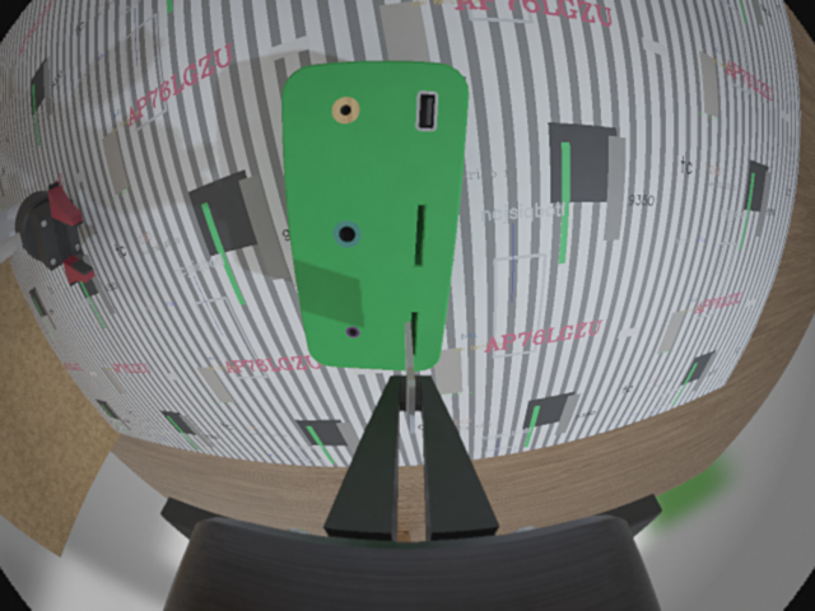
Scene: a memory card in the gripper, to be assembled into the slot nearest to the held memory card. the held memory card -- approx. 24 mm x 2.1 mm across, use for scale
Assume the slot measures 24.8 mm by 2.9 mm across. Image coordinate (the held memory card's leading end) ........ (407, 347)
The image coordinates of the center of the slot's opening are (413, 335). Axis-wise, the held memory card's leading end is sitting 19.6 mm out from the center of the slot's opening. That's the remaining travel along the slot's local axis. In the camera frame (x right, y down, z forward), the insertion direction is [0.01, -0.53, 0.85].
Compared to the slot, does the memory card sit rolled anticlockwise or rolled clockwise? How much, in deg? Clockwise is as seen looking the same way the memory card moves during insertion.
3 degrees anticlockwise

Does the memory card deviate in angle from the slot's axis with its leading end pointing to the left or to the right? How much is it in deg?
3 degrees left

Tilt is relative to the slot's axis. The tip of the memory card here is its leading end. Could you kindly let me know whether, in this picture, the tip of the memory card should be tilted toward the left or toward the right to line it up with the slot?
The tip should be tilted toward the right.

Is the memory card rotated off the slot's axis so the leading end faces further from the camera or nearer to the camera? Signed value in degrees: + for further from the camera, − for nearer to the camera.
0

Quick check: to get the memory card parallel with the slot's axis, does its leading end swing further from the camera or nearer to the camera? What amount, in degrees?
0 degrees

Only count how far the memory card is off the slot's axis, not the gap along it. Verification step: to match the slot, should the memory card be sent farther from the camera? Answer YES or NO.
YES

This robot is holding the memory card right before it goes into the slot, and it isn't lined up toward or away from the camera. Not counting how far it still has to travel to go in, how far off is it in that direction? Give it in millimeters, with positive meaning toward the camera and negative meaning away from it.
+9 mm

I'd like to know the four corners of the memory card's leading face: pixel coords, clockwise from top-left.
(404, 322), (410, 321), (410, 369), (405, 369)

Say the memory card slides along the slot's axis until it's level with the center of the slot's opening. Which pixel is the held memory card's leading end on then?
(408, 318)

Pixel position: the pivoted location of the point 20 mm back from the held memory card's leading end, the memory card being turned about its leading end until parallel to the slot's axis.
(407, 384)
